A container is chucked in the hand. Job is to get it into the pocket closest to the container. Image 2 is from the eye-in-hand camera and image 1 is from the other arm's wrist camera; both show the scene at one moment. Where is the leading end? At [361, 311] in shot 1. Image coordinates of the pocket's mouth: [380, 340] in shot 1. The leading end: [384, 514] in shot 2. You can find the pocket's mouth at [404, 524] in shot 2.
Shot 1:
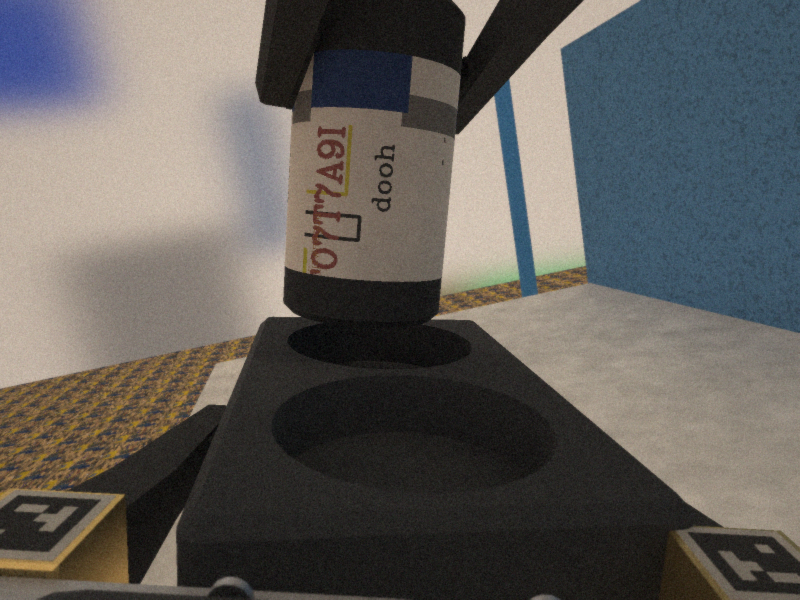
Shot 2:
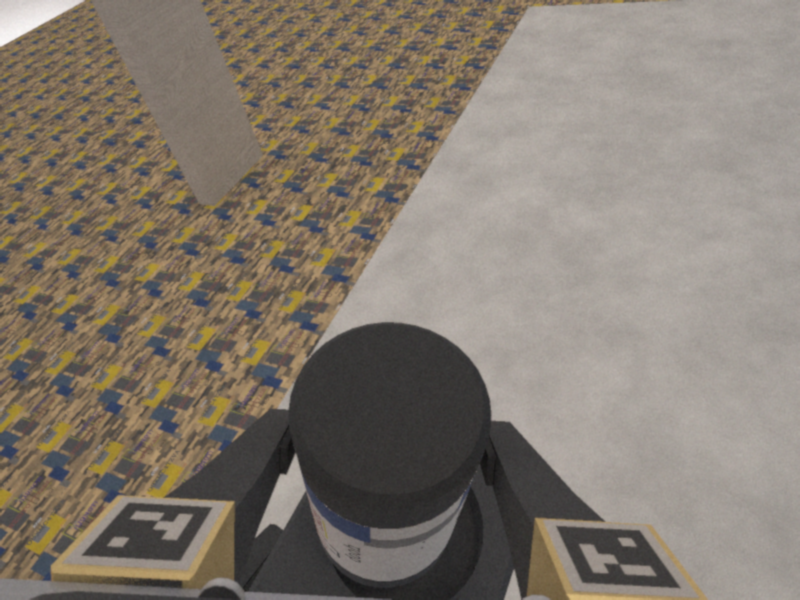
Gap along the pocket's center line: 9.0 mm
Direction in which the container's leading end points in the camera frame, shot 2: [-0.03, 0.61, 0.79]
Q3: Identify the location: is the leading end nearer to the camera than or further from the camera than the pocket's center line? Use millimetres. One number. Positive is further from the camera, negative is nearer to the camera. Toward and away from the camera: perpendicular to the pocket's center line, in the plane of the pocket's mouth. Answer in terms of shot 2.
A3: 0.5
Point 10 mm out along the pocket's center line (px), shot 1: [381, 306]
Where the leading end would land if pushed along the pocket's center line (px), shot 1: [359, 342]
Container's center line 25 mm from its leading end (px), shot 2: [385, 488]
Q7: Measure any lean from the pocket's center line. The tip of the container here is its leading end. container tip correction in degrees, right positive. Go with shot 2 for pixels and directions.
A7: 2
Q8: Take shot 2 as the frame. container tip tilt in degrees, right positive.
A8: -2
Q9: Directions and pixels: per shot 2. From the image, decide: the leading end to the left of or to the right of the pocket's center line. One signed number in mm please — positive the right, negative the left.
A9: -6.5
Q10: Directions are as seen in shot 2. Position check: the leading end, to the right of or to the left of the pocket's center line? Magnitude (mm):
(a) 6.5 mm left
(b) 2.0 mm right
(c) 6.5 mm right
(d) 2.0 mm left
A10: a
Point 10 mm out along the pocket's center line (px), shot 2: [404, 515]
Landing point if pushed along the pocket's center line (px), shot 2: [384, 523]
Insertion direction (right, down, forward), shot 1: [-0.05, 0.98, 0.18]
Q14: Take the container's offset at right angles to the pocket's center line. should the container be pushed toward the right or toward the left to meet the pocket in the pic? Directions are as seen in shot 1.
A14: toward the right
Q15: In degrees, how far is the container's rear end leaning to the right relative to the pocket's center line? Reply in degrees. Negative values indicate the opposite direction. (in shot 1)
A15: 2
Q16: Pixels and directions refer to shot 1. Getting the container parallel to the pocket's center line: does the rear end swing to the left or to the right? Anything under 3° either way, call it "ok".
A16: ok
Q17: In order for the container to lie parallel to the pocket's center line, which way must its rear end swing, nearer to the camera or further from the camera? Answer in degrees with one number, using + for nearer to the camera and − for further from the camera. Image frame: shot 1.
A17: 1
